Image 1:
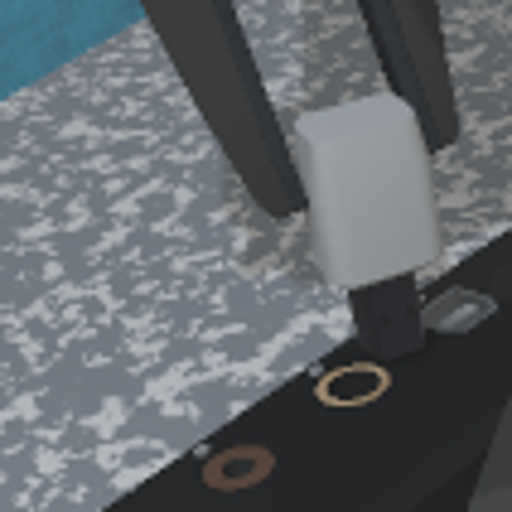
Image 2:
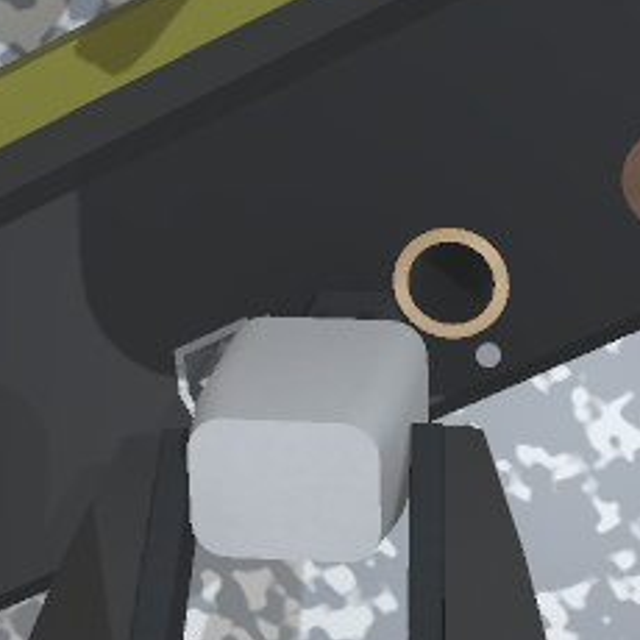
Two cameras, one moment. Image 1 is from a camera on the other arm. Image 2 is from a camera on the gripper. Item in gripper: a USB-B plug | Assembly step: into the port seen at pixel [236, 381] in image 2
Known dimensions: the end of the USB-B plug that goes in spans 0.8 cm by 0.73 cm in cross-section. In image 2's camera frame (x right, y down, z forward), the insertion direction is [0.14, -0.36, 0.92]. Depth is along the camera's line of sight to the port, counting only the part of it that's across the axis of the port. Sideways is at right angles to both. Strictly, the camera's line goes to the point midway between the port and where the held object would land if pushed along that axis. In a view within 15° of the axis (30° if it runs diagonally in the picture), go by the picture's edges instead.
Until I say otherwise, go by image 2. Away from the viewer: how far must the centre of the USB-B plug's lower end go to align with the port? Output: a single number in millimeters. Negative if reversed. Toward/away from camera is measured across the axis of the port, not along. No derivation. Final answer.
9
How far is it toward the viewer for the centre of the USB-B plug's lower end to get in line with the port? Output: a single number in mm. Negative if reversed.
-9
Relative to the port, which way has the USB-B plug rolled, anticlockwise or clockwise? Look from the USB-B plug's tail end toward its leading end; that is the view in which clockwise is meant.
clockwise
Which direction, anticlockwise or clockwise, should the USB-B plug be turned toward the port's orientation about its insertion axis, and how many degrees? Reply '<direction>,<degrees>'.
anticlockwise,27
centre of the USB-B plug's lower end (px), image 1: (395, 343)
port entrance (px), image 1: (456, 311)
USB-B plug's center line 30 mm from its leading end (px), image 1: (355, 127)
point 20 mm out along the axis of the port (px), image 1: (433, 174)
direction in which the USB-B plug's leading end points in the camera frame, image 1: [0.08, 0.87, 0.48]
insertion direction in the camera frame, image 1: [0.09, 0.87, 0.48]
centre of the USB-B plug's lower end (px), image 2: (356, 333)
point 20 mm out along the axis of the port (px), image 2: (182, 478)
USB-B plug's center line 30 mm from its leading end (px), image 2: (287, 483)
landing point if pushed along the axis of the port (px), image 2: (359, 327)
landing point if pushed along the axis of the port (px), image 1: (397, 352)
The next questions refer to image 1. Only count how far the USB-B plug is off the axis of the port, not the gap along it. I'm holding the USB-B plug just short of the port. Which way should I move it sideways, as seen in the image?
Right.
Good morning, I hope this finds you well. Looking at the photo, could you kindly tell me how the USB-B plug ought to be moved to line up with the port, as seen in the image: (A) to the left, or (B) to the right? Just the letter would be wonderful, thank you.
B
